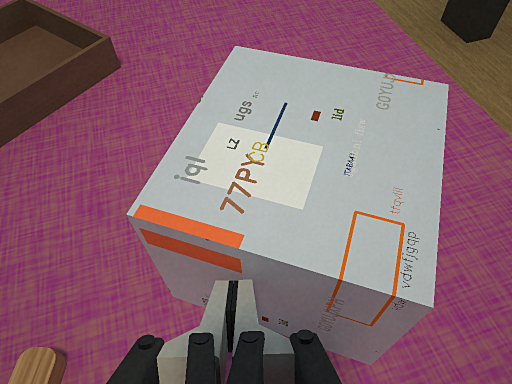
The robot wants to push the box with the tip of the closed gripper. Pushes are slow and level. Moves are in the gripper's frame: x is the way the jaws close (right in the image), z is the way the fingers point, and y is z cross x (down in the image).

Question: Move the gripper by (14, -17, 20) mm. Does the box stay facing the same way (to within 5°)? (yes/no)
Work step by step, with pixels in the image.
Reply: The push goes from (234, 299) to (268, 238).
In the image, it goes mostly up.
The center of mass is at (300, 198). Projected to the push's height, it's at (302, 179).
The push's line passes through the center of mass.
Pushing up, through the center of mass, slides it with almost no turn.
Answer: yes
